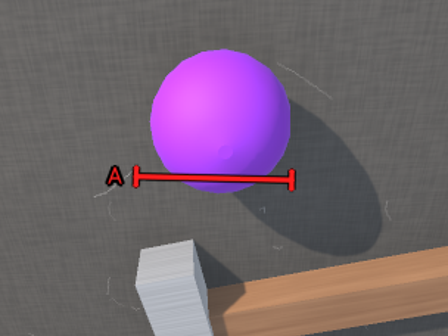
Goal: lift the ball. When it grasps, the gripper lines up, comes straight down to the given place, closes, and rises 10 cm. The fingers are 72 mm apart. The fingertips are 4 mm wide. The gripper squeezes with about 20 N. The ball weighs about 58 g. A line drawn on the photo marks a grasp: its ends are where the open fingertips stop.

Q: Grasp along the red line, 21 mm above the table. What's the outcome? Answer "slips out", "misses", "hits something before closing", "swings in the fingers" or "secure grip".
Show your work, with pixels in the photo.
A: Open fingertips: (136, 176) and (291, 180)
Way in: clear.
The fingers overlap it by 17 mm from their tips.
They meet a corner or a slope.
That's too steep for friction to hold.
Answer: slips out
